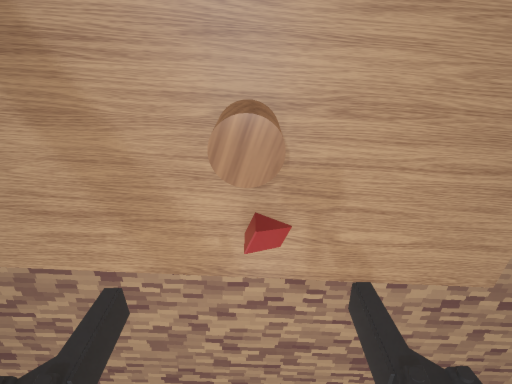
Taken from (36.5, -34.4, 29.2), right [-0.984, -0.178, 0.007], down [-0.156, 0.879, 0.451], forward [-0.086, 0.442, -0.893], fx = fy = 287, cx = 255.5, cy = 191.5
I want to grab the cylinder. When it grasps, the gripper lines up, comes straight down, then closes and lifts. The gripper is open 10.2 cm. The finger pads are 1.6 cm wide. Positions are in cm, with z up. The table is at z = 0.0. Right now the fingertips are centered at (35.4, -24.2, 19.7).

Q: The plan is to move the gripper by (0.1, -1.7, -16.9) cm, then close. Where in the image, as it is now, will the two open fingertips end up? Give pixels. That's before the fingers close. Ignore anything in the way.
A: (195, 148) and (301, 146)

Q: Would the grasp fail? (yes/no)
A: no

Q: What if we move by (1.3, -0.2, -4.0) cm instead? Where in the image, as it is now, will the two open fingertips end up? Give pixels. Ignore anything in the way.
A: (130, 240) and (308, 236)

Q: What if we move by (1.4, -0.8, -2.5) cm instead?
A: (117, 248) and (314, 244)

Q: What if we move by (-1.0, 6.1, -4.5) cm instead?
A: (168, 314) and (315, 311)

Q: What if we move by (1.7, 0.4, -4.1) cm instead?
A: (123, 246) and (298, 241)

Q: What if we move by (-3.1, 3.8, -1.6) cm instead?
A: (194, 332) and (372, 328)

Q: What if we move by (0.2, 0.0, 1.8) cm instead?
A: (104, 336) and (359, 330)

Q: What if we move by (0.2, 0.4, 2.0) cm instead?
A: (102, 347) and (357, 342)
